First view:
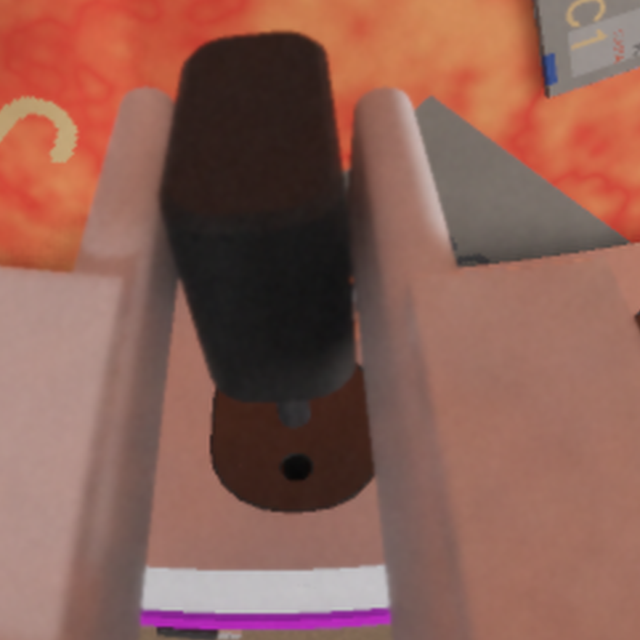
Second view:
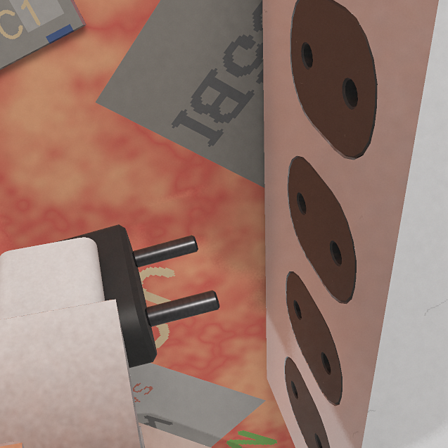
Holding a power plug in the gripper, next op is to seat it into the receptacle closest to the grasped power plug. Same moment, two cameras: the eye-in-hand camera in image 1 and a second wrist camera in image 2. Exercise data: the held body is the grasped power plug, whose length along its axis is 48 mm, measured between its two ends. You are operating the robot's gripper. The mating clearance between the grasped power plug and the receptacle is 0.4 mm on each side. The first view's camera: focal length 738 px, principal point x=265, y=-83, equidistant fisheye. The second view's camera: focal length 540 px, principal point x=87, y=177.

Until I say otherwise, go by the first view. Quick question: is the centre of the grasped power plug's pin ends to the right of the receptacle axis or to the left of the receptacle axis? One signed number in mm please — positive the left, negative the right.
0.3

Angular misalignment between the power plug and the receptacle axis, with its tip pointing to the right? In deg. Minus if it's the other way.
5.2
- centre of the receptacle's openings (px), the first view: x=295, y=422
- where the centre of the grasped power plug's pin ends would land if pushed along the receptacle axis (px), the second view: x=328, y=244
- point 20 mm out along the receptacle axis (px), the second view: x=235, y=243
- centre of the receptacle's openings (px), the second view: x=317, y=227
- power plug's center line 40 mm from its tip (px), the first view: x=259, y=164
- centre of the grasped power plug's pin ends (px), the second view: x=206, y=269

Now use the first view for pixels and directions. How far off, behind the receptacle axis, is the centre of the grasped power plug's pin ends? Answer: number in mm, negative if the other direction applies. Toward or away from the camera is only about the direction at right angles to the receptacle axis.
-6.0
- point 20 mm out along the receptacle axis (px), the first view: x=295, y=363
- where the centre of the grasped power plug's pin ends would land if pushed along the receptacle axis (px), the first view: x=293, y=450
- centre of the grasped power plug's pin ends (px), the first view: x=293, y=363

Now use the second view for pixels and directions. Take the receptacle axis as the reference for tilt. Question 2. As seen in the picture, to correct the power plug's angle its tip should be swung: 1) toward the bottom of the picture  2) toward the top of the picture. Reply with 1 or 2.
1

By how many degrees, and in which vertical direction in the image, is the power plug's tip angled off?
3.6° up

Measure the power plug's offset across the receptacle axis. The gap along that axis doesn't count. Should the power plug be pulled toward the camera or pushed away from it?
pushed

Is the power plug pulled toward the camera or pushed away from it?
pulled

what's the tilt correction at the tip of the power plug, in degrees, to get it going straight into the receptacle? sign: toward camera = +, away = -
-3.7°

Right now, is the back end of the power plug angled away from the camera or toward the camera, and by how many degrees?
Away from the camera, 3.7 degrees
